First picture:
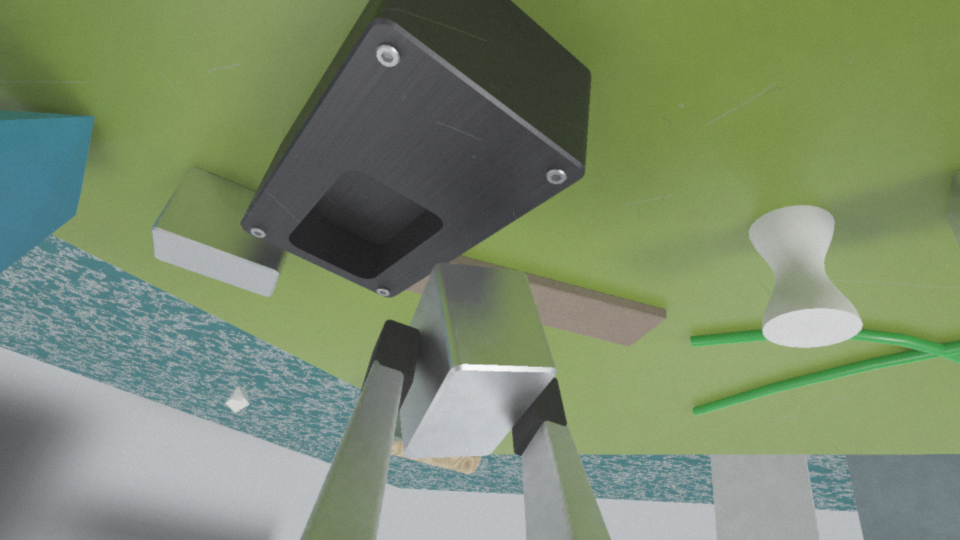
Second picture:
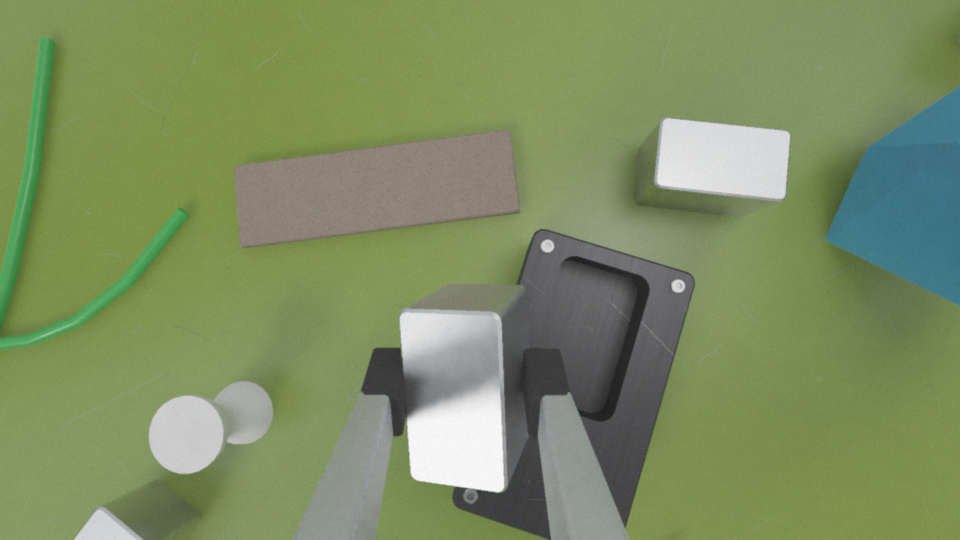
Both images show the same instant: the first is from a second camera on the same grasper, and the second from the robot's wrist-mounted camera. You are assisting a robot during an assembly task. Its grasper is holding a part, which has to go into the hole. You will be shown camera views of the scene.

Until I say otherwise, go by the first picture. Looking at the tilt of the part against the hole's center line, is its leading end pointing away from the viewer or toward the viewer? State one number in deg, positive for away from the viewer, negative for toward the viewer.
14

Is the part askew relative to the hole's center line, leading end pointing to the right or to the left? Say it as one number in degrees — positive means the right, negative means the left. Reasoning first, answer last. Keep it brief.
Leading end at (456, 318)
20 mm back along its center line: (468, 384)
If it were straight, that would be at (441, 389)
The difference has a component of 22.6 px to the right
At about 4.04 px/mm, that's 22.6 / 4.04 = 5.6 mm
Its rear end leans asin(5.6 / 20) = 16° that way, so its leading end points to the left
Answer: -16

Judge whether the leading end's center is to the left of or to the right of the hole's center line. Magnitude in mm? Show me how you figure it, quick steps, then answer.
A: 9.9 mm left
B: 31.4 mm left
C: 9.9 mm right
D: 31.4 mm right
Leading end at (456, 318), hole at (360, 232)
Gap along the axis ≈ 19.4 mm
Pushed straight in, it lands at (468, 258)
Its miss has a component of 110.7 px to the right
Scale that way ≈ 3.53 px/mm
Offset = 110.7 / 3.53 = 31.4 mm
Answer: D

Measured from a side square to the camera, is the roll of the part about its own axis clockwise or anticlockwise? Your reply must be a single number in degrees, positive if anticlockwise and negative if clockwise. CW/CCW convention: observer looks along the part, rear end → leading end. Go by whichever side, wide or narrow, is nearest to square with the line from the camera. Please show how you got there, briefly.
Across its leading end, its midline runs from (414, 315) to (495, 321)
Square to the camera, that would run from (414, 326) to (498, 310)
So it's rolled about 24° clockwise
Answer: -24

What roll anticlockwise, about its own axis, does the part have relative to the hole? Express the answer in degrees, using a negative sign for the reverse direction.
17

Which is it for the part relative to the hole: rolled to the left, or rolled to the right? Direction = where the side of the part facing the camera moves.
left
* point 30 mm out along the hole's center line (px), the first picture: (327, 327)
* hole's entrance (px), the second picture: (587, 337)
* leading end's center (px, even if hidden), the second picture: (487, 358)
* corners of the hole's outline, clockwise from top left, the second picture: (564, 251), (653, 279), (610, 426), (520, 396)
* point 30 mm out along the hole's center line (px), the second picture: (606, 343)
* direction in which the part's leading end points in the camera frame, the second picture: [0.29, -0.18, 0.94]
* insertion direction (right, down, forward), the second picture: [0.04, 0.08, 1.00]
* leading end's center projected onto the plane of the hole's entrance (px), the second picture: (489, 353)

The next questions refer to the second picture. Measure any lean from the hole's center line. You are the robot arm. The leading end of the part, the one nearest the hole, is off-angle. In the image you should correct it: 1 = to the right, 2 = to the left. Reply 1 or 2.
2

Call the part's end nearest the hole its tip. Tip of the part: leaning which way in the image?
Right
